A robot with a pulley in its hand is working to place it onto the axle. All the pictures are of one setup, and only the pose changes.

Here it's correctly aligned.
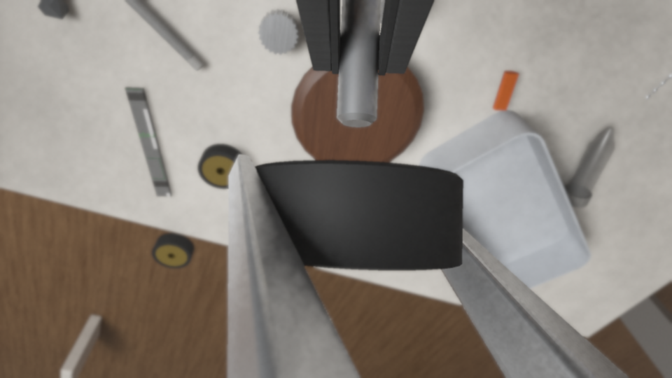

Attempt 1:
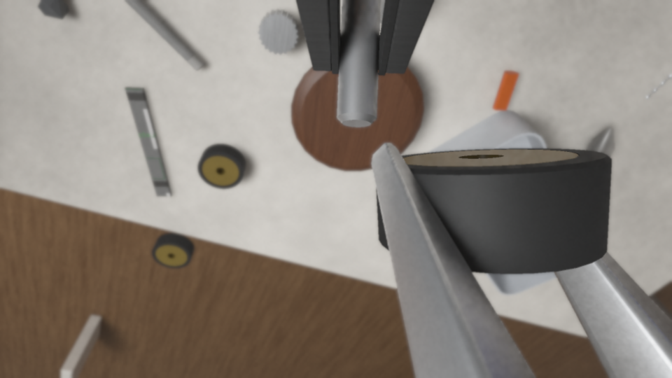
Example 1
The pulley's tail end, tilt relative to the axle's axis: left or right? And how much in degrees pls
Right, 3.3°
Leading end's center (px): (480, 156)
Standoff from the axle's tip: 6.5 mm

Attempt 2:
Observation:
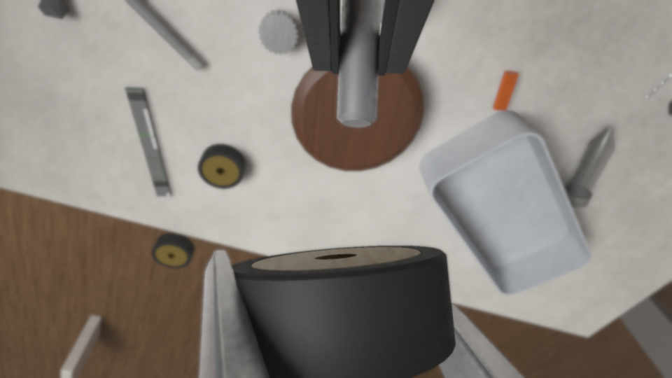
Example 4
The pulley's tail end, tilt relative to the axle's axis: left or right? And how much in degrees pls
Right, 7.0°
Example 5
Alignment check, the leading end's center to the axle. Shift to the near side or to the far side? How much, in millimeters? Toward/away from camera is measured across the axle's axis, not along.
Far side, 1.4 mm
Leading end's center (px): (335, 256)
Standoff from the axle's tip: 28.8 mm
